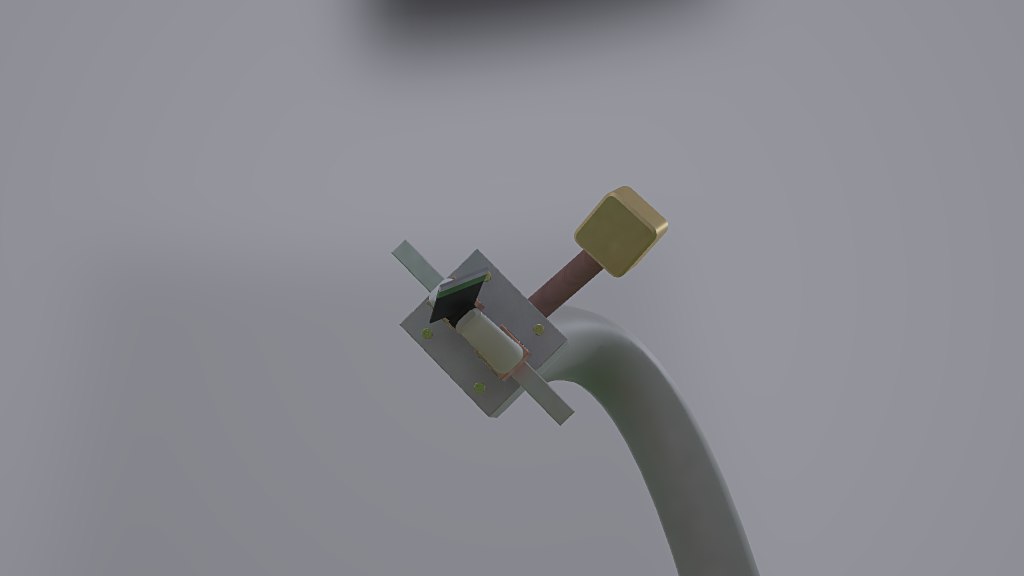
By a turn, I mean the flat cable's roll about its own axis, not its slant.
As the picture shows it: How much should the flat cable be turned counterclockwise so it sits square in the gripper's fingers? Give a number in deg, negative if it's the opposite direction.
19.0
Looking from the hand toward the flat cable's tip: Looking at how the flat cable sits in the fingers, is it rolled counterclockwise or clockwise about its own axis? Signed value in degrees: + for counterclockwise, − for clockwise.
19.0
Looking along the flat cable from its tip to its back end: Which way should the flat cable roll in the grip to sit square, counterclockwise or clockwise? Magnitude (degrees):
19.0 deg counterclockwise
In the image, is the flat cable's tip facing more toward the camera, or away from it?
Toward
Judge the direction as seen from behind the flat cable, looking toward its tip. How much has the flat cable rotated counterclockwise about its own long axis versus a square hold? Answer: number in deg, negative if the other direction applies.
19.0
